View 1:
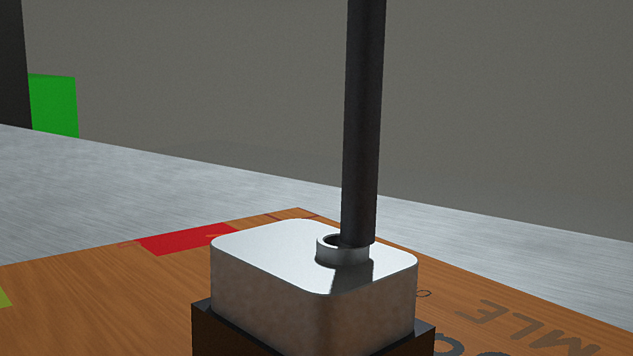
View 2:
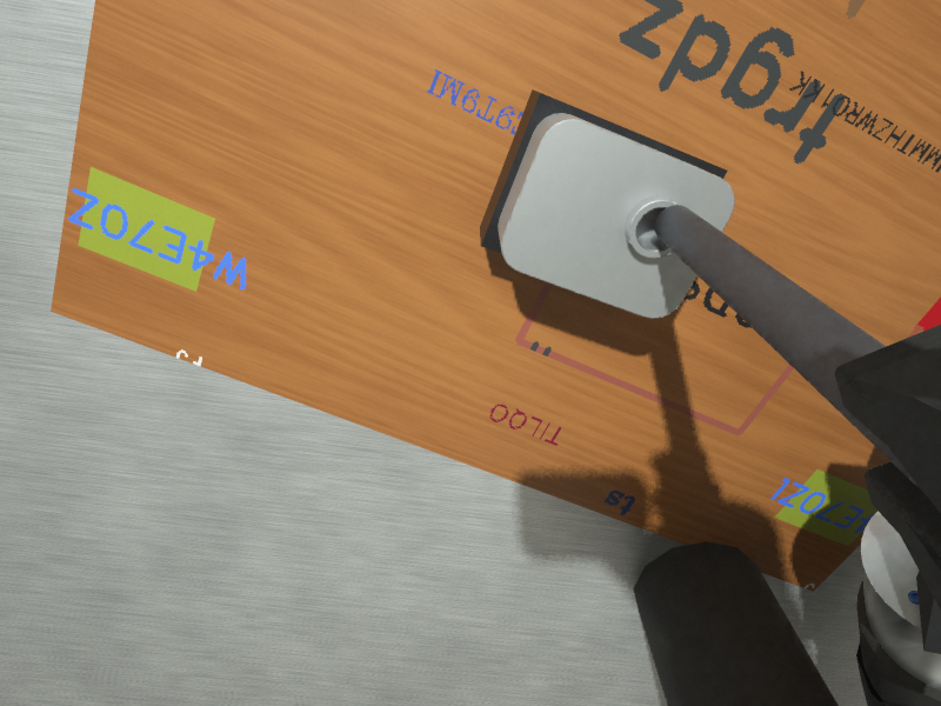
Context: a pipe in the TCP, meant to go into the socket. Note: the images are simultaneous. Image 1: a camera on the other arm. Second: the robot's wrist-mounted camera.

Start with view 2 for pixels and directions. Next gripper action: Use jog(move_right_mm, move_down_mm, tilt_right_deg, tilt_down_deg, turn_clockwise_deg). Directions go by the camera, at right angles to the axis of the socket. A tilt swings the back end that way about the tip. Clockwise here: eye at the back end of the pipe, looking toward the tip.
jog(-5.0, 1.9, 0, -1, 0)
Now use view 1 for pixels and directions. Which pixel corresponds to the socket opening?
[343, 239]
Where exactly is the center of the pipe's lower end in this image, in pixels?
[357, 240]
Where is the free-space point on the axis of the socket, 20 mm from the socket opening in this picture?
[345, 188]
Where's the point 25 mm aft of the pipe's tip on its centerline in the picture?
[359, 175]
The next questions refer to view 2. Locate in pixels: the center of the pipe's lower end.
[674, 224]
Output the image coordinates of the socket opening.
[658, 229]
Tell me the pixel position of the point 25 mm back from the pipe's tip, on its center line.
[699, 245]
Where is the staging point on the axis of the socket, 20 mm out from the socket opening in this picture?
[677, 246]
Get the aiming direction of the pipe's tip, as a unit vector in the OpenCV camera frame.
[0.00, -0.45, 0.89]
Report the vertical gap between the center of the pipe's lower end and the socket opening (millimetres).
0
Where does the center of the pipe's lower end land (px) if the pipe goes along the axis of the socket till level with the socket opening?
[674, 224]
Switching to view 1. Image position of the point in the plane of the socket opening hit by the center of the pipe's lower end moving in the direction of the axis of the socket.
[357, 240]
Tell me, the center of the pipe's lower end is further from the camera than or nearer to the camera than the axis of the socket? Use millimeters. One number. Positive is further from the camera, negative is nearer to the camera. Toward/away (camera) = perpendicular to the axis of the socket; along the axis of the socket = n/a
0
